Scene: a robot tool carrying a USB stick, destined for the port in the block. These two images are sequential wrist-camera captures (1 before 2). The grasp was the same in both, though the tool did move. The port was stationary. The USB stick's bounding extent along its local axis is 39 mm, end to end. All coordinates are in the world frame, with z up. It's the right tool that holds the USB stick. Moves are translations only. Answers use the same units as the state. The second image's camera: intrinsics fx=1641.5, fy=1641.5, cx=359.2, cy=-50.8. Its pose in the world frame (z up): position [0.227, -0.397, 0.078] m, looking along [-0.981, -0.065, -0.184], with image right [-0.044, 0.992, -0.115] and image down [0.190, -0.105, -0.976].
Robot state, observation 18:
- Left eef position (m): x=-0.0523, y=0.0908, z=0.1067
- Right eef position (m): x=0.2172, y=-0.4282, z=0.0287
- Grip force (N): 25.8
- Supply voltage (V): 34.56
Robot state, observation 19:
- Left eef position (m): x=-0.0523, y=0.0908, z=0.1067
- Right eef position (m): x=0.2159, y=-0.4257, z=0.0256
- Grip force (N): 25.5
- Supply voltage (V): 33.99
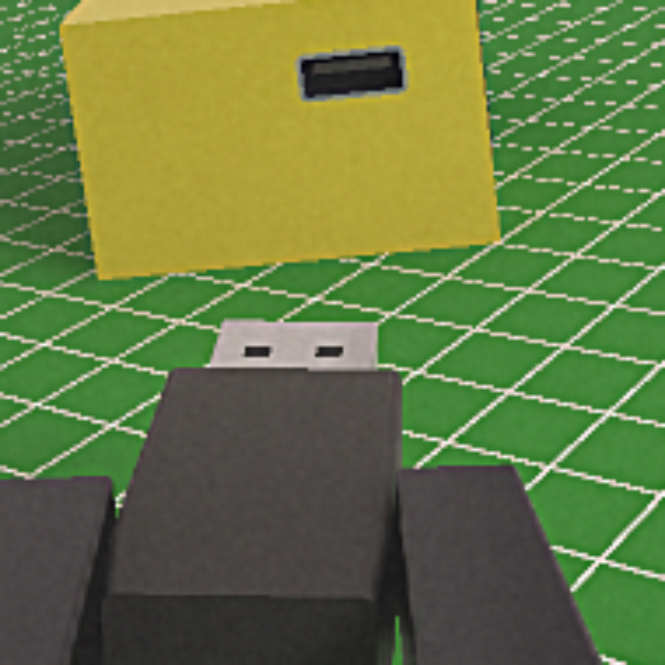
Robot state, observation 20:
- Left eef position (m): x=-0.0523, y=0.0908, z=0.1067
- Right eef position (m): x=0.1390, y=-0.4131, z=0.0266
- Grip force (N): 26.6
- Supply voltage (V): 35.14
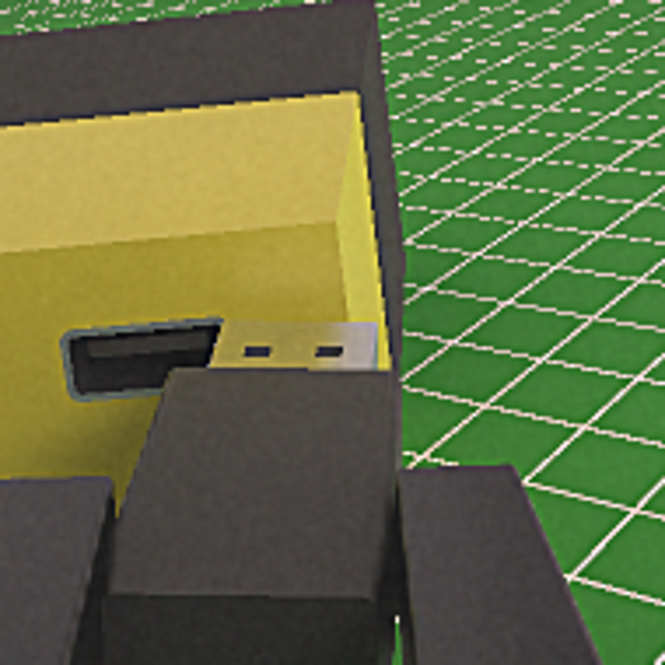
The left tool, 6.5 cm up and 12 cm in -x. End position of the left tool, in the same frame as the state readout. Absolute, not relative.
x=-0.1723, y=0.0908, z=0.1717
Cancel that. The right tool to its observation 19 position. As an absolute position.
x=0.2159, y=-0.4257, z=0.0256
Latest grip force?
26.6 N
